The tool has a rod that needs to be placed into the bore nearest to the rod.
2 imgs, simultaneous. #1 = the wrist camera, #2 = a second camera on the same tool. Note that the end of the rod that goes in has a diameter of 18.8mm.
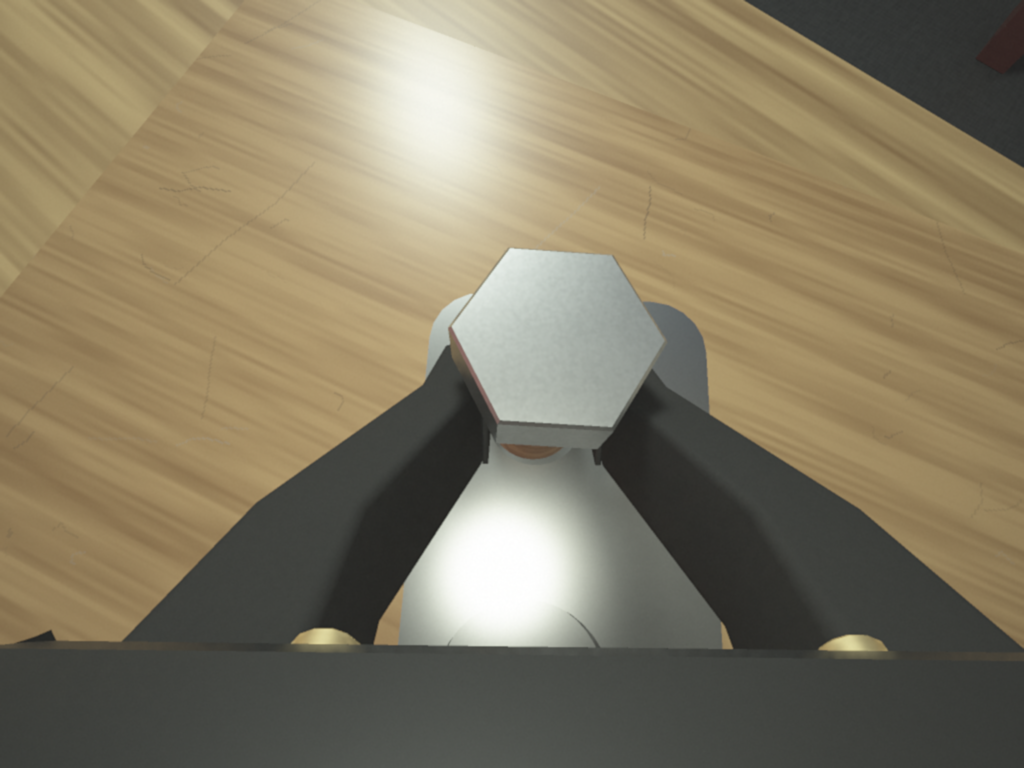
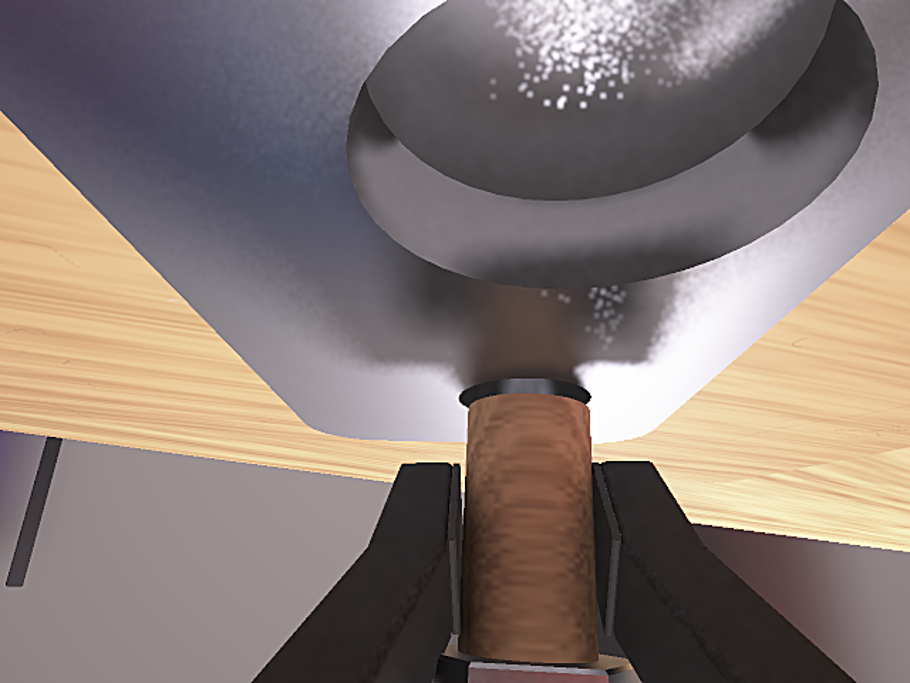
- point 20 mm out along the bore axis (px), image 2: (527, 532)

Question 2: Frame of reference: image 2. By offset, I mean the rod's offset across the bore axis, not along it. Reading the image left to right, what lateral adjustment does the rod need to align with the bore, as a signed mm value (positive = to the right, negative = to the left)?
-0.6 mm
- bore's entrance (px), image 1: (534, 418)

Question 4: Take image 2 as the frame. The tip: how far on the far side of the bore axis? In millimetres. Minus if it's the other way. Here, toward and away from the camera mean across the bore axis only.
0.0
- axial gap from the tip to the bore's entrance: 1.9 mm
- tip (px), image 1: (532, 416)
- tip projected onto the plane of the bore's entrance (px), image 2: (528, 399)
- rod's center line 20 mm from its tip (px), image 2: (527, 546)
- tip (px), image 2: (528, 411)
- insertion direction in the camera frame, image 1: [-0.02, 0.31, 0.95]
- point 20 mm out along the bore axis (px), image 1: (540, 392)
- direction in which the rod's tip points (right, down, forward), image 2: [0.05, -0.92, 0.38]

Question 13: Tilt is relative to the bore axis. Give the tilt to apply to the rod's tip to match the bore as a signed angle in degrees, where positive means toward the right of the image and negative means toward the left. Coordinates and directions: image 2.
-1.7°

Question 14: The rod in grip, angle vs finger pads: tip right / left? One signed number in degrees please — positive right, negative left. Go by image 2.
2.7
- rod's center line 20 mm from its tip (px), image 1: (541, 389)
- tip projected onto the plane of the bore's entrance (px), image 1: (532, 419)
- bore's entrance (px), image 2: (524, 399)
